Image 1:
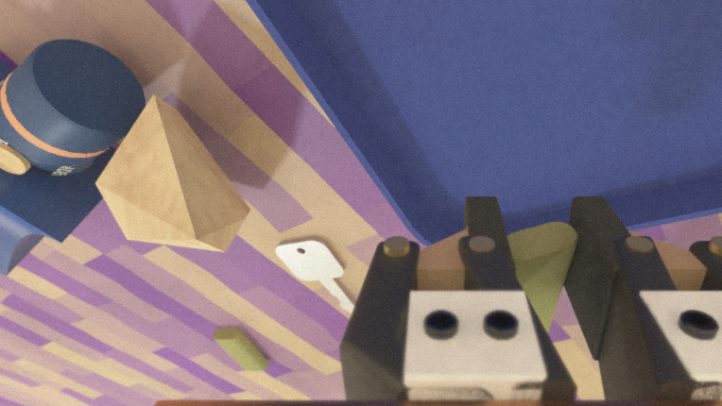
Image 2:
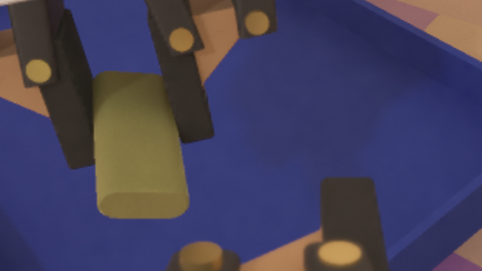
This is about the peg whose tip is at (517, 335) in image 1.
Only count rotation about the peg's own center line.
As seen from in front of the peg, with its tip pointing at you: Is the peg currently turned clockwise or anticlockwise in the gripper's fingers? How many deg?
20 deg clockwise
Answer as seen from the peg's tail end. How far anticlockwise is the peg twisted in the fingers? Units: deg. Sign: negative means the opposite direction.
20
